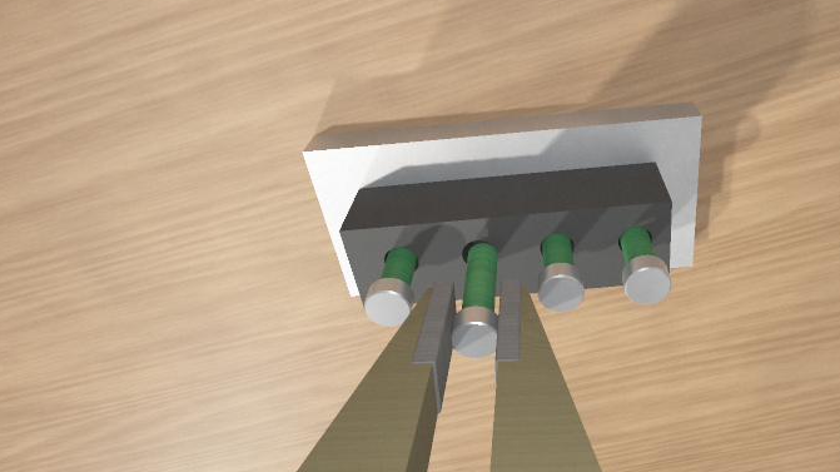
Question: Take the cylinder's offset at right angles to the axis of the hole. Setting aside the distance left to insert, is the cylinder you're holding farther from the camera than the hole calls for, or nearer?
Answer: Nearer

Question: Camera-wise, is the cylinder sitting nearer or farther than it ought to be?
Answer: nearer

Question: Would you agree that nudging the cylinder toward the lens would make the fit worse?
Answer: Yes

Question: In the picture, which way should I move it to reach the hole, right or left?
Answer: left

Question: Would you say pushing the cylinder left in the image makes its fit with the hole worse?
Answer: No

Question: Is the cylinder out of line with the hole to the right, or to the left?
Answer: right

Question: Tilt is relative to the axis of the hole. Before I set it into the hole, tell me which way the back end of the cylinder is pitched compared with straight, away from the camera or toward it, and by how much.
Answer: Away from the camera by 2°

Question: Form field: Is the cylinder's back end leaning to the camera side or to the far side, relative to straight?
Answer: The back end leans 2° to the far side.
